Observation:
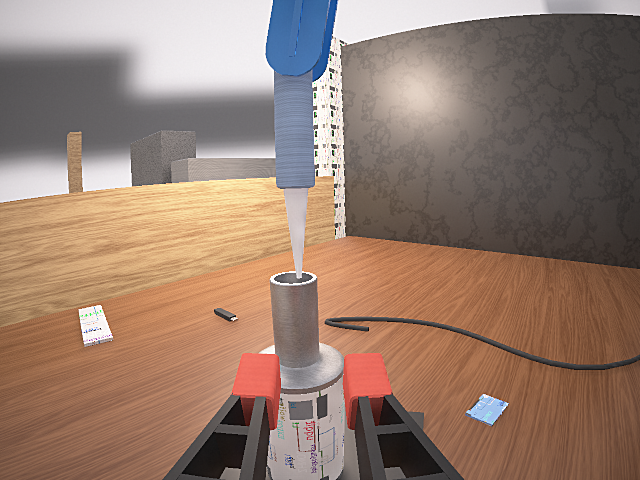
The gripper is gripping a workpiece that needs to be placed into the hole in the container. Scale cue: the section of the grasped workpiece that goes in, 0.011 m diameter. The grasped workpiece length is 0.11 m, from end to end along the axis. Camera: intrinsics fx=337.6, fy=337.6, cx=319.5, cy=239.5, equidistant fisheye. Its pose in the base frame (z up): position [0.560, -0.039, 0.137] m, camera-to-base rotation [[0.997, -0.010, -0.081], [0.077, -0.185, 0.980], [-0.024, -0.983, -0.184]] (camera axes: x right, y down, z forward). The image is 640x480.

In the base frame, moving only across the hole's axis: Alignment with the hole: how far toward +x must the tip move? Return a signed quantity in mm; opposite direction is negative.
-3
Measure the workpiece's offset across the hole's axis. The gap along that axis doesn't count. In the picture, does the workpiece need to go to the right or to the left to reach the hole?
It needs to go to the left.
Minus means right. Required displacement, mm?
3 mm
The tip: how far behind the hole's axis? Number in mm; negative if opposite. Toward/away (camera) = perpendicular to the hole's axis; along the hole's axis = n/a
-1
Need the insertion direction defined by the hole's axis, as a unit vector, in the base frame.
[0.00, 0.00, -1.00]
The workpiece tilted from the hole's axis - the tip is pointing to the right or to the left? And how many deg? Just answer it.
0°
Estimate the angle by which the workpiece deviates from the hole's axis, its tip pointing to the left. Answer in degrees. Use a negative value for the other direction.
0
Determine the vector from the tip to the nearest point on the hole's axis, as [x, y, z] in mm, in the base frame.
[-2.7, 0.2, 0.0]
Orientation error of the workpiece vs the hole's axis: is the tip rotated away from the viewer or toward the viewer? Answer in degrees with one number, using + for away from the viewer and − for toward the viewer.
0
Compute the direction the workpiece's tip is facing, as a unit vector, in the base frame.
[0.00, 0.00, -1.00]
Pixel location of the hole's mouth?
(293, 277)
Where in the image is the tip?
(299, 277)
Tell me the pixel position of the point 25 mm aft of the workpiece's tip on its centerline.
(296, 222)
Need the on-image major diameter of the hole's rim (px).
39
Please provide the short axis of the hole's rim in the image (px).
11
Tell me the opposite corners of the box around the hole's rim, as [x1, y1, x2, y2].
[273, 272, 312, 283]
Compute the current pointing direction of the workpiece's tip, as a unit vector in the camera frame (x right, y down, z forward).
[0.02, 0.98, 0.18]
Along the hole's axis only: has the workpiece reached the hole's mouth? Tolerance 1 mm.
yes
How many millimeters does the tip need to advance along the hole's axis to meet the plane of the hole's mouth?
0 mm
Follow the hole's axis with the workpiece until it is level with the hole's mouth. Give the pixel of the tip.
(299, 277)
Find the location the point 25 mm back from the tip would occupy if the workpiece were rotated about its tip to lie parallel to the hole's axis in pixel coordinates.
(296, 222)
